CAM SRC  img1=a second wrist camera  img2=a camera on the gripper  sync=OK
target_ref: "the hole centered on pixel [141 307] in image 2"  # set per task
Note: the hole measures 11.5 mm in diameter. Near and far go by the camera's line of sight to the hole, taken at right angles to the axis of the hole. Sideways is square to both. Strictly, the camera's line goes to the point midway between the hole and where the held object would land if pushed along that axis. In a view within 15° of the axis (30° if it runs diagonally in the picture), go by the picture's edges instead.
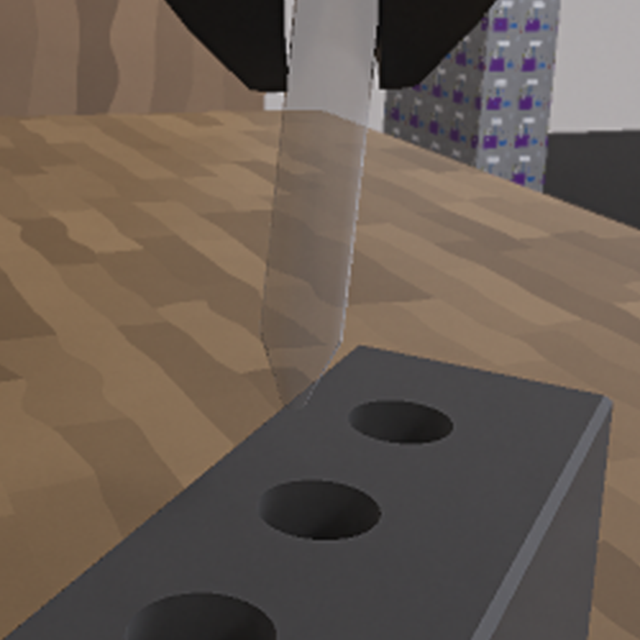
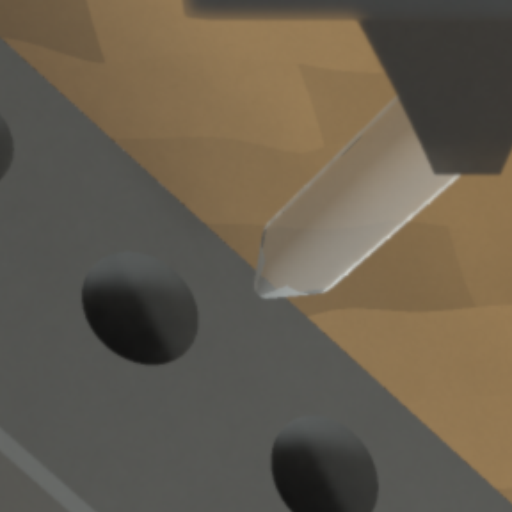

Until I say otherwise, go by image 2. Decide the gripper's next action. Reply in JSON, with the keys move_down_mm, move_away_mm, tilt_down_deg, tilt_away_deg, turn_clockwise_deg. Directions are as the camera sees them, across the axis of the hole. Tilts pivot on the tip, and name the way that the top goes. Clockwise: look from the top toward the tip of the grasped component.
{"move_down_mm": -6.6, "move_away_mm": -6.5, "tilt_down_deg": 0, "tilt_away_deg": 3, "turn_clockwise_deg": 0}
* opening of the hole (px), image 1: (318, 508)
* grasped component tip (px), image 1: (292, 405)
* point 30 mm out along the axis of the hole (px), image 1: (340, 192)
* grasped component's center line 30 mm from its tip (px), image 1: (326, 107)
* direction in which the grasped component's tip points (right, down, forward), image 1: [-0.11, 0.98, 0.17]
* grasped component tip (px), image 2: (263, 288)
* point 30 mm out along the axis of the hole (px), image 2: (307, 134)
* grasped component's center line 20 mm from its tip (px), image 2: (376, 184)
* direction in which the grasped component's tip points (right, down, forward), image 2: [-0.56, 0.50, 0.67]
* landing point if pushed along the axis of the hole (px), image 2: (232, 318)
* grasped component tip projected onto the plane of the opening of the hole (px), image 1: (289, 464)
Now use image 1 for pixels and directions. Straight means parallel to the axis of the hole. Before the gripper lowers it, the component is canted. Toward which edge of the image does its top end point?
Right
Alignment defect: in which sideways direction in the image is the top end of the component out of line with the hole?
Right
